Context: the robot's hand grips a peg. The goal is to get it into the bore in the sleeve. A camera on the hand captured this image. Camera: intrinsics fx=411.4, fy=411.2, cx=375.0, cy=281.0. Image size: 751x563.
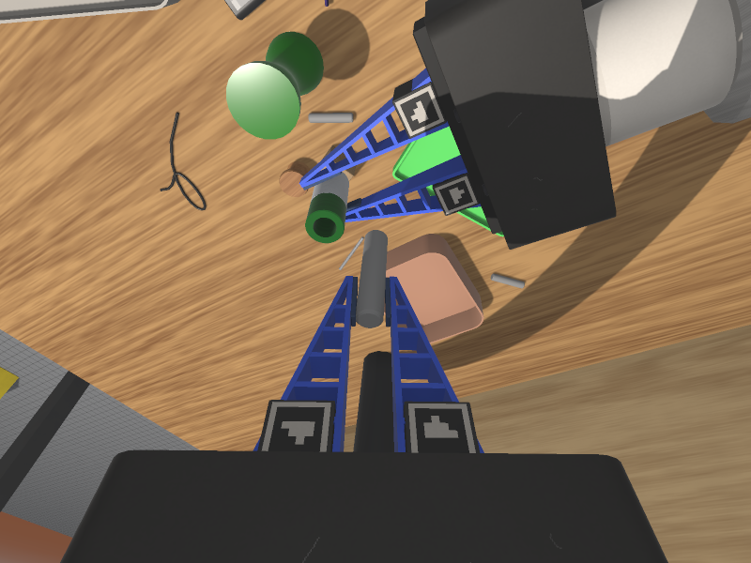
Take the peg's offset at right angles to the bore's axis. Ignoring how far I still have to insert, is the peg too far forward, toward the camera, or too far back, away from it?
It's too far forward.

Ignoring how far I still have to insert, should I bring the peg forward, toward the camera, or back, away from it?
I should bring it back.

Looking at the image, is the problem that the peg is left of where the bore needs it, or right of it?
It's right of it.

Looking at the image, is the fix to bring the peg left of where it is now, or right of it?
The fix is to bring it left.

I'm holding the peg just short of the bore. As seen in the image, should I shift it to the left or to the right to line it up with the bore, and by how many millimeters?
To the left, 22.4 mm

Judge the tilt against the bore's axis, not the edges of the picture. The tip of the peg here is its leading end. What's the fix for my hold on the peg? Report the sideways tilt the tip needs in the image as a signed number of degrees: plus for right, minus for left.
-3°

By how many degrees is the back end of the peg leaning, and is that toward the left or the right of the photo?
3°, toward the left.

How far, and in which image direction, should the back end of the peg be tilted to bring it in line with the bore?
3° to the right

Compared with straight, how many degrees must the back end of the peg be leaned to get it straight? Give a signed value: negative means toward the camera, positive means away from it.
-4°
